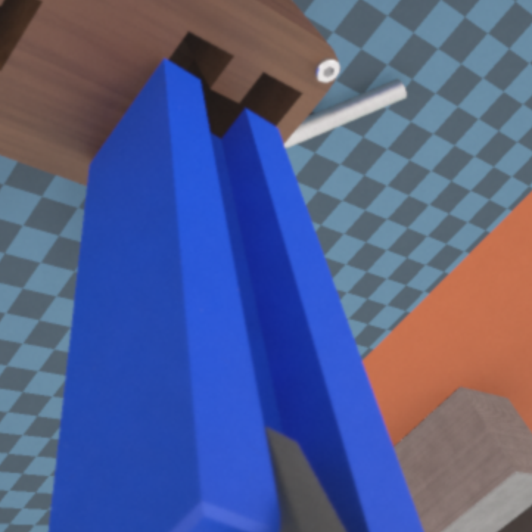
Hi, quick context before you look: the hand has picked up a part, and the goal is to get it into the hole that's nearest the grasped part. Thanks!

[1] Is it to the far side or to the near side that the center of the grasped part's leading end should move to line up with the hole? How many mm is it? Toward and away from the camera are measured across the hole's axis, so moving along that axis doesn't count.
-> 0.3 mm to the near side
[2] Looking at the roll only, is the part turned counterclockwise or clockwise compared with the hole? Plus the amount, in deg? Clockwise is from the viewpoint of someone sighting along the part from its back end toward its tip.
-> 0 degrees
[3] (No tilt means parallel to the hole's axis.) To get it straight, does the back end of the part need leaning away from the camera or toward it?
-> Away from the camera
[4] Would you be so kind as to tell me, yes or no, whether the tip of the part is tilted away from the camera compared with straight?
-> Yes
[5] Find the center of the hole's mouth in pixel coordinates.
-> (204, 122)
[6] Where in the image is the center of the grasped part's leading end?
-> (183, 145)
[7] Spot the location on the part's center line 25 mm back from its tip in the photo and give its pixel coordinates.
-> (189, 198)
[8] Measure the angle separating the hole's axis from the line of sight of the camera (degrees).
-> 38
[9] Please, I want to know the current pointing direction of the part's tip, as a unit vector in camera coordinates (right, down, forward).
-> [-0.10, -0.50, 0.86]
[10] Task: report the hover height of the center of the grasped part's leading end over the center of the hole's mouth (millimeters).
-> 4.3
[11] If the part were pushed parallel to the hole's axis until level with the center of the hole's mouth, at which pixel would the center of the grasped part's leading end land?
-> (179, 135)
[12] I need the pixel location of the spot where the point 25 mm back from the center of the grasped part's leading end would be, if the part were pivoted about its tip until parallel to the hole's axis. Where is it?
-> (212, 210)
